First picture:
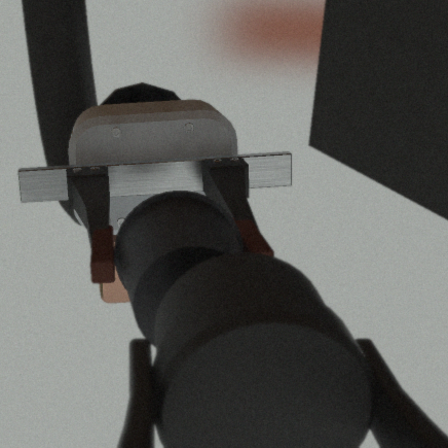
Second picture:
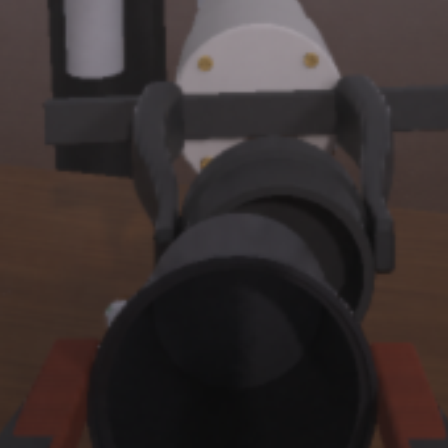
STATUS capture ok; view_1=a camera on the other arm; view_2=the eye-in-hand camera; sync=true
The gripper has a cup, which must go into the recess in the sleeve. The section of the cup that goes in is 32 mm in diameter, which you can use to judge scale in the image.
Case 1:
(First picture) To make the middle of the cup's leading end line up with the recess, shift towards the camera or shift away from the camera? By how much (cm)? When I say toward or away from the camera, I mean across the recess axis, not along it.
towards, 0.3 cm

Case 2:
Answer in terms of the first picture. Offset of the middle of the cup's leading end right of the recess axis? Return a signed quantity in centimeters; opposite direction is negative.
-0.9

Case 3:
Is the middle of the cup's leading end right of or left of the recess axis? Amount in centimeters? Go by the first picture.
left, 0.9 cm

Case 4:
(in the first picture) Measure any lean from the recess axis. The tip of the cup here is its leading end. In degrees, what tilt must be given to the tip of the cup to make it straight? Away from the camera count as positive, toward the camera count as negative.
+4.9°

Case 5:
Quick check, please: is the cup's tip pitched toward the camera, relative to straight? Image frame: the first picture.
Yes
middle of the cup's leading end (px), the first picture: [193, 304]
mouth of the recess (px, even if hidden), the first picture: [239, 329]
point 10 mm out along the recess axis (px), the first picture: [232, 307]
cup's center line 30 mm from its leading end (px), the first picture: [181, 262]
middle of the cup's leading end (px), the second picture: [237, 302]
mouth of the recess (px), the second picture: [278, 279]
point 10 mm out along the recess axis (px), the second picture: [281, 301]
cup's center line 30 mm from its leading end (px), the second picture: [234, 374]
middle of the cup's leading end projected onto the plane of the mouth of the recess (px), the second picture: [236, 255]
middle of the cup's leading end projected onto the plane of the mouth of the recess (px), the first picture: [203, 349]
